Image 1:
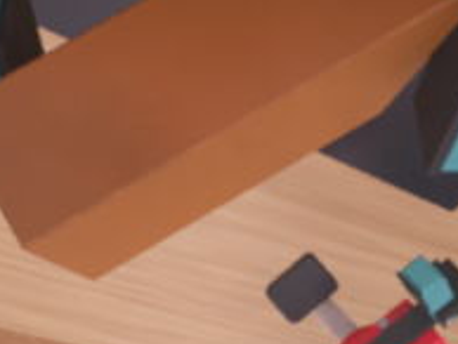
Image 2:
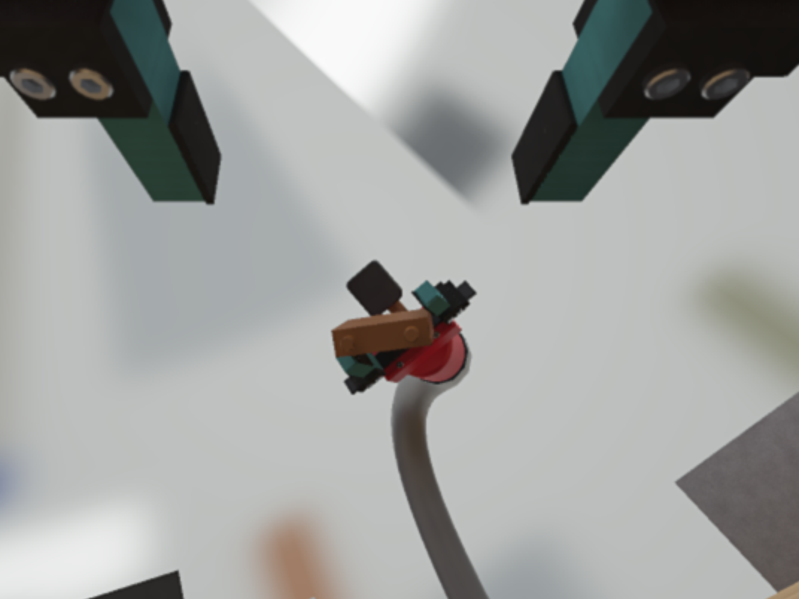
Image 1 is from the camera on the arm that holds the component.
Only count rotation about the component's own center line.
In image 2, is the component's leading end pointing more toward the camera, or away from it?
toward
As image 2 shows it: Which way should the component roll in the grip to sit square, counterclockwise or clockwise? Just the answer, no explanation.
counterclockwise
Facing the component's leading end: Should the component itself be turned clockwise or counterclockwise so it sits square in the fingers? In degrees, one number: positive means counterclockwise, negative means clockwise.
31
